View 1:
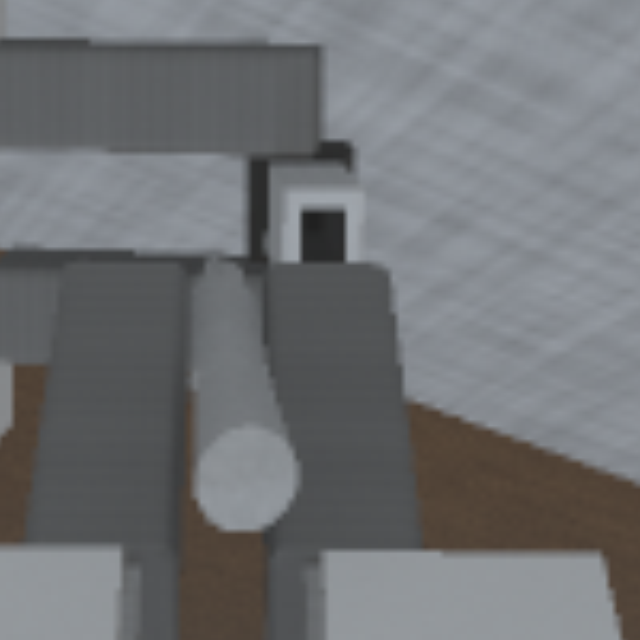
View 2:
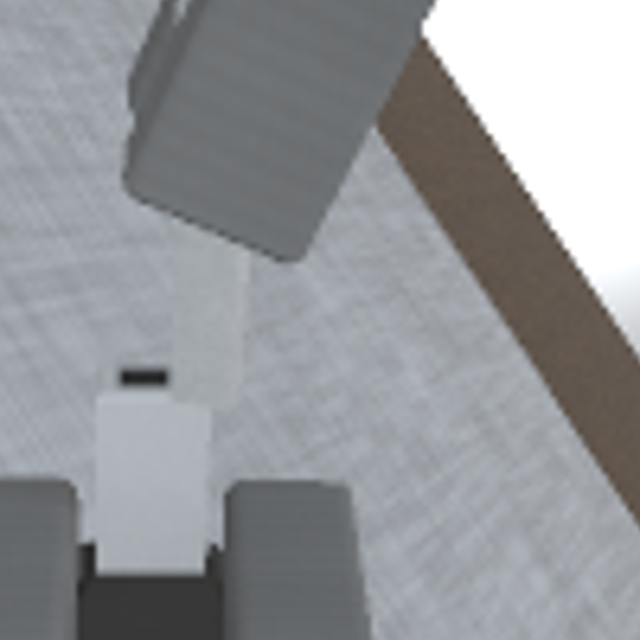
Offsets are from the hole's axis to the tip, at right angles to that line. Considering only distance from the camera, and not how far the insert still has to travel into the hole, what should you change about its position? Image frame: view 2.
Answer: Move it farther from the camera

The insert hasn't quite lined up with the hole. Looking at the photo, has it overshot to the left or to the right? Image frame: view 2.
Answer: It has overshot to the right.

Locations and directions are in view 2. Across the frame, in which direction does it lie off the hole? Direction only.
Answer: right
